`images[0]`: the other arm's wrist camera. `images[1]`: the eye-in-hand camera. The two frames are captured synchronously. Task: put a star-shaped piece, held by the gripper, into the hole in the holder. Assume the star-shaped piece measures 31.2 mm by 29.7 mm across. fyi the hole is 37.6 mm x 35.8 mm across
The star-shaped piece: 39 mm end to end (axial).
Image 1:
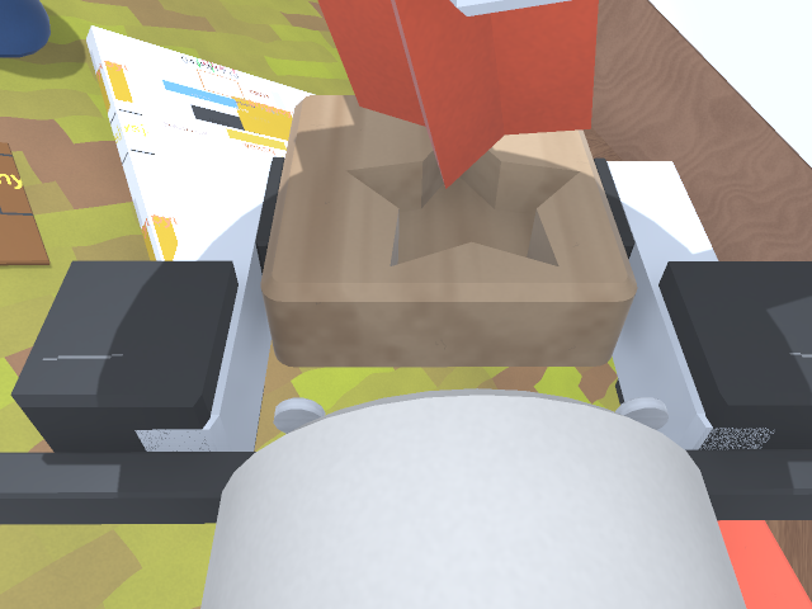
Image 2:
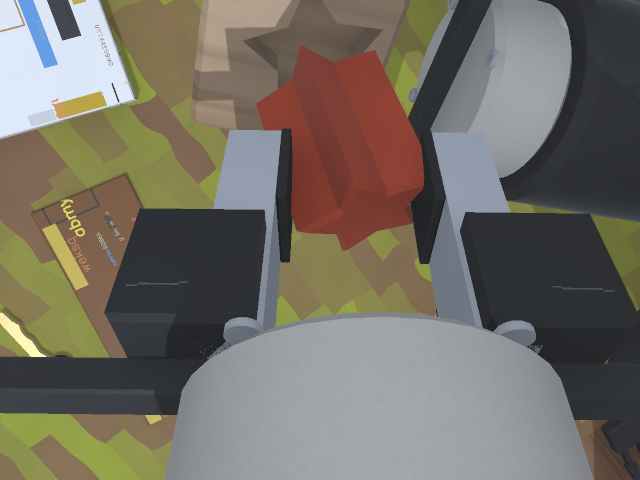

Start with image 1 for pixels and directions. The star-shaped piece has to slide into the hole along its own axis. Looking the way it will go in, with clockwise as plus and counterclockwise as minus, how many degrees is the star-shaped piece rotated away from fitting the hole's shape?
-17°
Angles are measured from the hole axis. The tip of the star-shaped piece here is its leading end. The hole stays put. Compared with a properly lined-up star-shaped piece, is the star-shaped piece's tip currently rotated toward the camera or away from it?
The tip is rotated 19° away from the camera.
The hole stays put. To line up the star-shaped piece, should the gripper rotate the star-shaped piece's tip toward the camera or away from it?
Rotate the tip 19° toward the camera.
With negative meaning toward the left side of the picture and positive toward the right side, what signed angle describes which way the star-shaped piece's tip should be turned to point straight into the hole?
-10°
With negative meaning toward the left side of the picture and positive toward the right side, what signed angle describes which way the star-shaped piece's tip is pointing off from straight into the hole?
+10°
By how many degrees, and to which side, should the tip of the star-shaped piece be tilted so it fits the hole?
10° to the left
